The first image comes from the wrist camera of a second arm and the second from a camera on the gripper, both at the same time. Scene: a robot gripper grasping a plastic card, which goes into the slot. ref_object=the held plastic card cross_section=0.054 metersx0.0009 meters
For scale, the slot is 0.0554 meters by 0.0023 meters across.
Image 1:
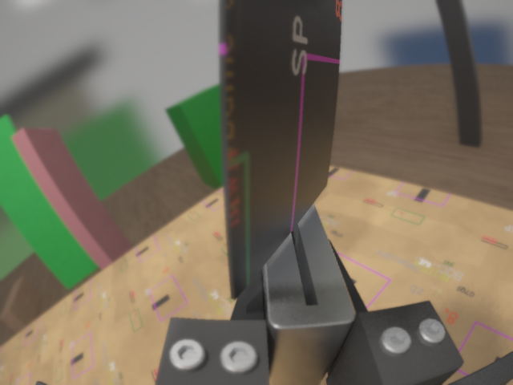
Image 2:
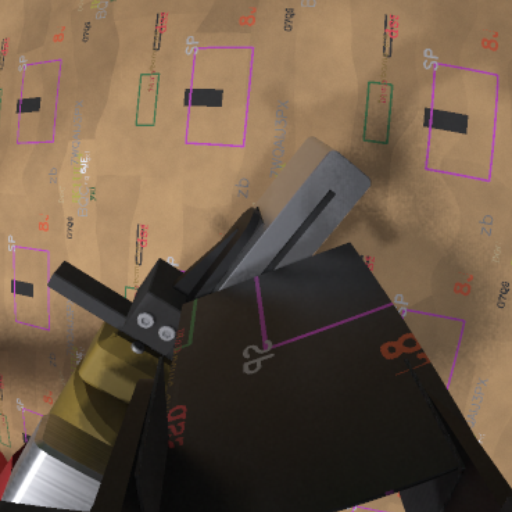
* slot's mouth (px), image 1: x=292, y=221
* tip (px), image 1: x=294, y=226
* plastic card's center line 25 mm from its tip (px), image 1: x=302, y=127
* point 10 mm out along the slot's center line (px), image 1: x=296, y=187
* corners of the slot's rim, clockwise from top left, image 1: x=278, y=177, x=285, y=177, x=318, y=304, x=306, y=305
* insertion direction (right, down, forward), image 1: [-0.01, 0.88, 0.47]
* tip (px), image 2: x=265, y=274
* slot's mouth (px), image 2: x=273, y=263
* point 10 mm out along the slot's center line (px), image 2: x=277, y=277
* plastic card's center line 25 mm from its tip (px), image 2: x=272, y=314
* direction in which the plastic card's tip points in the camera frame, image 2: [0.00, -0.48, 0.88]
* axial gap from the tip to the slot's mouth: 1.2 mm
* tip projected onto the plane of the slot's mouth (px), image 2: x=265, y=272
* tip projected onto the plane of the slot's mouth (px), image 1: x=293, y=230
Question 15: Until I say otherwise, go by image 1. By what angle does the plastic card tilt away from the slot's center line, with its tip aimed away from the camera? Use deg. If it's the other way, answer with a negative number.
0
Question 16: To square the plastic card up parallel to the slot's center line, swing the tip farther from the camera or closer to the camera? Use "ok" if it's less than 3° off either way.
ok
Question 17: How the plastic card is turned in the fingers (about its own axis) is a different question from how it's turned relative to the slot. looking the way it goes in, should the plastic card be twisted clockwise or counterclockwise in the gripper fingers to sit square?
clockwise
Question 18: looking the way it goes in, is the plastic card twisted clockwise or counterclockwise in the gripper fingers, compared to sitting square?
counterclockwise
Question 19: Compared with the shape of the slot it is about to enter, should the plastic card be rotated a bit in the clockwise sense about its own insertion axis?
No
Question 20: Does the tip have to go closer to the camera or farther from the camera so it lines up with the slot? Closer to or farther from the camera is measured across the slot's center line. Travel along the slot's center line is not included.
farther
